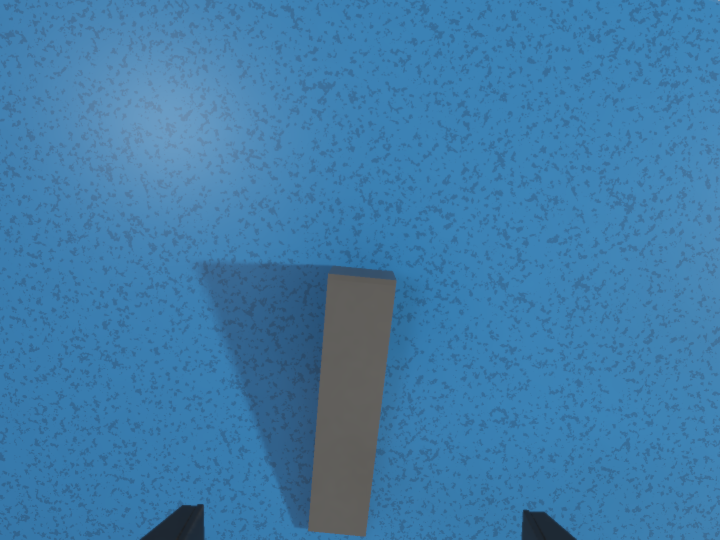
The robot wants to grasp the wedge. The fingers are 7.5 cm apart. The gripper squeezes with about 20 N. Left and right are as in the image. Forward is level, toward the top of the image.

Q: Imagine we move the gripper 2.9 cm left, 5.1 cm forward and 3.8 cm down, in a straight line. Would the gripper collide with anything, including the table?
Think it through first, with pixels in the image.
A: Path of the gripper's tip: [362, 525] to [265, 286]
Height above the table: 9.2 cm to 5.5 cm
Nothing is in the way.
Answer: No

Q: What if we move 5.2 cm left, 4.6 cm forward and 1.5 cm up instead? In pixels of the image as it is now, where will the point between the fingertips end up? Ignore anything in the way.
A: [100, 351]

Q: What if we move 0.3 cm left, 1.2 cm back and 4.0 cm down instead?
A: [354, 488]

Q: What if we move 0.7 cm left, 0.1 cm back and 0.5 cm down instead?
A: [332, 515]
